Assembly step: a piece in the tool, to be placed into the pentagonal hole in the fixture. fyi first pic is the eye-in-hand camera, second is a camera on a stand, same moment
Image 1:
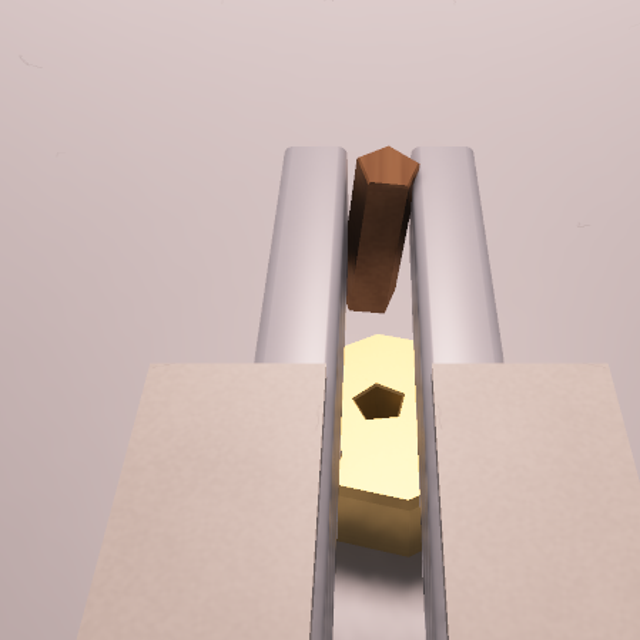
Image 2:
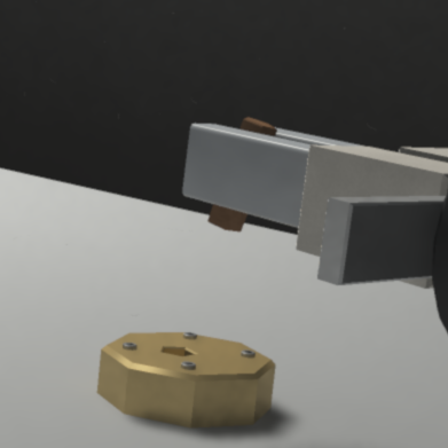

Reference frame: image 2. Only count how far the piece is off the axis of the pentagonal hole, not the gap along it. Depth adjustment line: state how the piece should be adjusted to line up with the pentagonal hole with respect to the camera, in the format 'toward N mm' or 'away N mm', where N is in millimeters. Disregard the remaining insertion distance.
away 12 mm
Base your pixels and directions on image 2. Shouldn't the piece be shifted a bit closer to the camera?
No
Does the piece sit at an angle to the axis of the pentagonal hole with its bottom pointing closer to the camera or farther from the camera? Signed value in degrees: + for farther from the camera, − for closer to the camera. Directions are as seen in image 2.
+4
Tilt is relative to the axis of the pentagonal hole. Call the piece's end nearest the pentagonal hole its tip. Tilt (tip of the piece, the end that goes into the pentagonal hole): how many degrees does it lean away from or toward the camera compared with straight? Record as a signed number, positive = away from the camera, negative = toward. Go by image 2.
4°
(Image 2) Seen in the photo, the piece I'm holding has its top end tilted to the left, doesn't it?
No
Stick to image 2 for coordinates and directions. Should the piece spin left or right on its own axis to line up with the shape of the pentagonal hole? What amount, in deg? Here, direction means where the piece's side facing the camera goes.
7 degrees right
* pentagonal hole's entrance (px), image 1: (379, 402)
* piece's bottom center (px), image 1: (367, 294)
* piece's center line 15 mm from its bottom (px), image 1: (377, 232)
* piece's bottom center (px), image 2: (223, 225)
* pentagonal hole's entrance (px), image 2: (178, 351)
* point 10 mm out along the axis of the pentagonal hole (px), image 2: (181, 316)
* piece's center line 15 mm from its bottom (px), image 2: (241, 173)
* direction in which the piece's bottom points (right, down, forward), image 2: [-0.31, 0.93, 0.19]
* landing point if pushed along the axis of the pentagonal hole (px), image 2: (208, 365)
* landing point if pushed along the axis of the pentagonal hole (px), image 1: (369, 456)
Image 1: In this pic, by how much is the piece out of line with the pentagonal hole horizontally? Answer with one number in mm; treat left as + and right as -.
+2 mm
